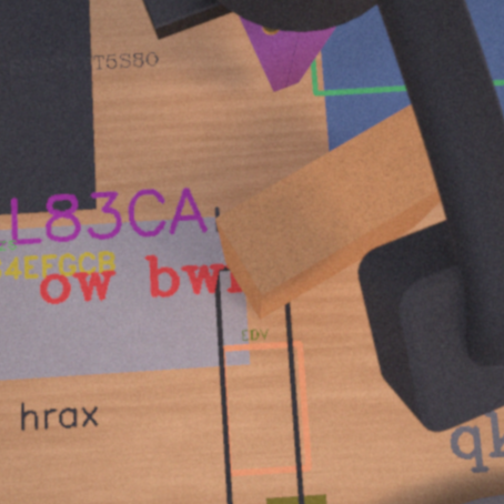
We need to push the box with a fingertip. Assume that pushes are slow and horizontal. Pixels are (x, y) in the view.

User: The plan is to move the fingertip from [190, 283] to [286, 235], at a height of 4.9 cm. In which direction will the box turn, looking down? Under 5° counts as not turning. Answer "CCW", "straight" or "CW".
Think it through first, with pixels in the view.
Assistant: In the view, it goes mostly right.
The center of mass is at [330, 223]. Projected to the push's height, it's at [336, 210].
The push's line passes through the center of mass.
Pushing right, through the center of mass, slides it with almost no turn.
Answer: straight
